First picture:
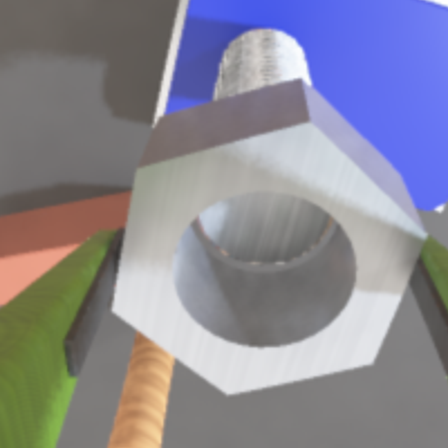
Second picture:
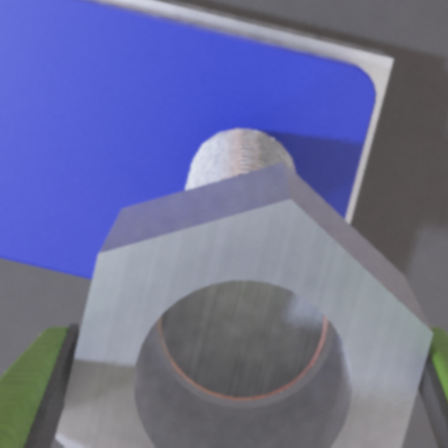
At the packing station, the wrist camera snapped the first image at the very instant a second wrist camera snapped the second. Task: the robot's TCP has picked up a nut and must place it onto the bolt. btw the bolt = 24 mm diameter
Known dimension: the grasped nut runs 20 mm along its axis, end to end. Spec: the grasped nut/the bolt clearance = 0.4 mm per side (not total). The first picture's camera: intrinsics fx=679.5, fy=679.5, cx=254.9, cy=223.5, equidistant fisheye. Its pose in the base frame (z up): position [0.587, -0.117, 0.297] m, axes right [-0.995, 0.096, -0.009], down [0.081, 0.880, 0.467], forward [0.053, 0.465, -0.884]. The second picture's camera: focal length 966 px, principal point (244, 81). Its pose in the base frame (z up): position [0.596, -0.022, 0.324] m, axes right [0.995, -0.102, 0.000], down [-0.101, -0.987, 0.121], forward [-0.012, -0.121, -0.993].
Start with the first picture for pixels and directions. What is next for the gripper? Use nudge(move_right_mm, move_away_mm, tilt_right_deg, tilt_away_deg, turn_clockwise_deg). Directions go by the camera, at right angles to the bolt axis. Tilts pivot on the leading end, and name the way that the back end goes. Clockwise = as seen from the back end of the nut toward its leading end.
nudge(0.2, -0.1, 0, 0, 0)
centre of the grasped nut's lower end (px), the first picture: (264, 206)
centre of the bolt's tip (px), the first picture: (265, 205)
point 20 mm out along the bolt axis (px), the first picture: (265, 271)
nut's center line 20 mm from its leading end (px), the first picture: (264, 273)
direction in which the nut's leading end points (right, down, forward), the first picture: [0.01, -0.47, 0.88]
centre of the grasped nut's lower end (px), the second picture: (243, 320)
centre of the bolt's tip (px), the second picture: (242, 320)
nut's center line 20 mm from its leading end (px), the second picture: (243, 384)
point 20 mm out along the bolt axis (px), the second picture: (242, 385)
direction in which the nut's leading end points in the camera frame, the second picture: [0.00, -0.12, 0.99]
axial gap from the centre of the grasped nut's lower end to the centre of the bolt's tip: 0.0 cm
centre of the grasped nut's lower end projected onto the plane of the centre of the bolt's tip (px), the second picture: (243, 319)
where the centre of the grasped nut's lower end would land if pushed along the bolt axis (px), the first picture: (264, 206)

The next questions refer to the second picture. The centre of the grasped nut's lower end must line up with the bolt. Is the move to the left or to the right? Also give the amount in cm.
0.0 cm

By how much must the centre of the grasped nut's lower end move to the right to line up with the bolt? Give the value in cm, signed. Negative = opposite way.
0.0
